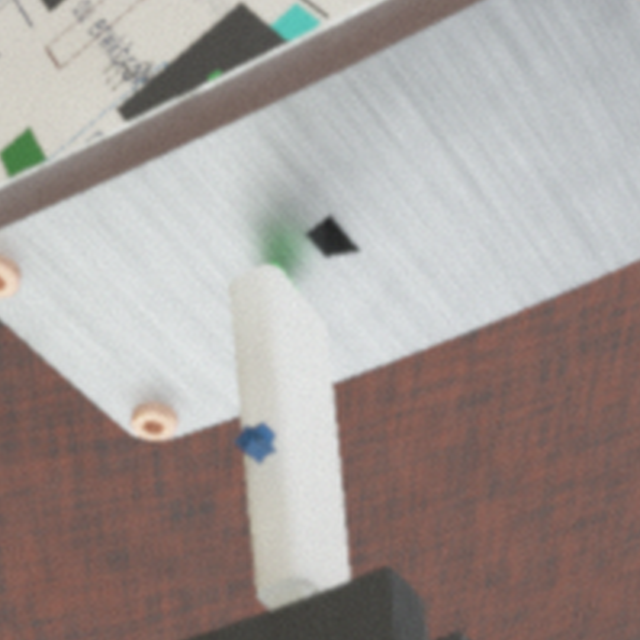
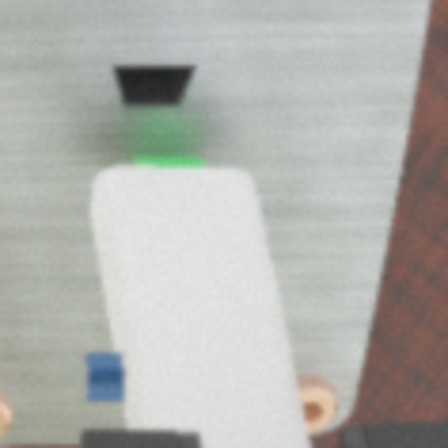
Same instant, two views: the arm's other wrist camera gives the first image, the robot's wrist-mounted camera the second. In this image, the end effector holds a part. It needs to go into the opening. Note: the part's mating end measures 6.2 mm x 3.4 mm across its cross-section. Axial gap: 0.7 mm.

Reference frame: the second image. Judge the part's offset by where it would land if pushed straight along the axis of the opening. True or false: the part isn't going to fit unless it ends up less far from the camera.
True
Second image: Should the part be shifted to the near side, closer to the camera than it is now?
Yes
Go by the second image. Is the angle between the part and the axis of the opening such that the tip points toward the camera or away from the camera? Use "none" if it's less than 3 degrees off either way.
Away
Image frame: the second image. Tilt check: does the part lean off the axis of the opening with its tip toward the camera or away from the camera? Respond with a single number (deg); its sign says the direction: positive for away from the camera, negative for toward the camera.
+7.5
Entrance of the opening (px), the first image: (330,240)
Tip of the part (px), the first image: (274,278)
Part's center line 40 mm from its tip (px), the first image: (300,547)
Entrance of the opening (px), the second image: (153,86)
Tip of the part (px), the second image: (167,173)
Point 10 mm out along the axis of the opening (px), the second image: (166,153)
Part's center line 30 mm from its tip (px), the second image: (205,370)
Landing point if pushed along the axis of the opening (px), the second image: (166,168)
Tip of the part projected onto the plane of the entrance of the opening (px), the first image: (275,274)
